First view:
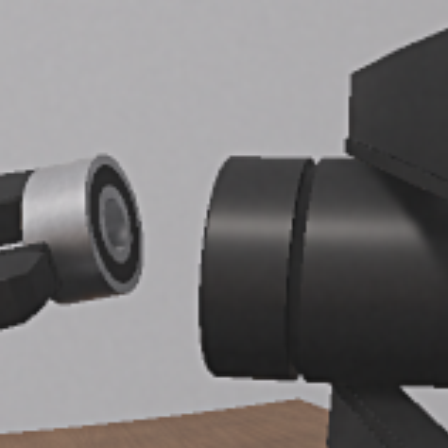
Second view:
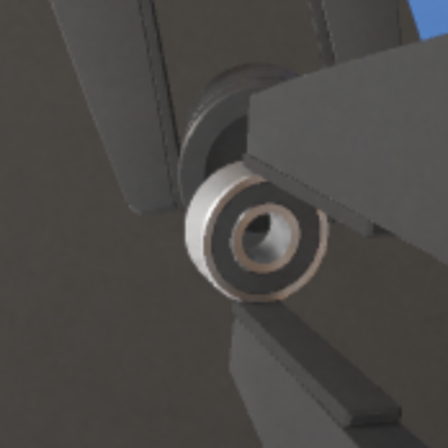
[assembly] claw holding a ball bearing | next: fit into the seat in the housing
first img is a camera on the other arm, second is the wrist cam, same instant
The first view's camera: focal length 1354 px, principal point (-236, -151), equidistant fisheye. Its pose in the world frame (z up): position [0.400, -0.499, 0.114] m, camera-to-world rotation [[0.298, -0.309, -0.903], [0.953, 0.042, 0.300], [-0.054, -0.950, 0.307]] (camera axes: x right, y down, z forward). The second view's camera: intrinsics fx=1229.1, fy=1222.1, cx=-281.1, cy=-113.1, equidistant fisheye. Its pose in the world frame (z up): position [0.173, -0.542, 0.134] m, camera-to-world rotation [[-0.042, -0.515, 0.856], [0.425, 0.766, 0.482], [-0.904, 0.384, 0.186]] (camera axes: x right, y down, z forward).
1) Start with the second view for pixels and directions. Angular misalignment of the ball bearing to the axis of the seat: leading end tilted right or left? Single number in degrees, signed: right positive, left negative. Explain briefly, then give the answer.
Leading end at (247, 224)
10 mm back along its center line: (271, 242)
If it were straight, that would be at (249, 241)
The difference has a component of 21.8 px right
At about 8.36 px/mm, that's 21.8 / 8.36 = 2.6 mm
Its tail end leans asin(2.6 / 10) = 15° that way, so its leading end points left
Final answer: -15

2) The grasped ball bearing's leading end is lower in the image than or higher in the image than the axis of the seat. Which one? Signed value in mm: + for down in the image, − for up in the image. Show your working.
Leading end at (247, 224), seat at (265, 172)
Gap along the axis ≈ 13.6 mm
Pushed straight in, it lands at (245, 204)
Its miss has a component of 31.8 px down in the image
Scale that way ≈ 7.26 px/mm
Offset = 31.8 / 7.26 = 4.4 mm
Final answer: 4.4
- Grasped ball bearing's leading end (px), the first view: (115, 223)
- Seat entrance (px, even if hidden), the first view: (223, 266)
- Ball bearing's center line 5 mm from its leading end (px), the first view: (76, 231)
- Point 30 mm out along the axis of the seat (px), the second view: (276, 216)
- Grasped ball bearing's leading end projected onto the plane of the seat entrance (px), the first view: (231, 228)

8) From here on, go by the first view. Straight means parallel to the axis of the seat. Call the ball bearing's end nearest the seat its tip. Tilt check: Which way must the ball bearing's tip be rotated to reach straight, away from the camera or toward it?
The tip must be rotated 7° away from the camera.

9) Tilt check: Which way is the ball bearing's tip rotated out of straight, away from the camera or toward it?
The tip is rotated 7° toward the camera.
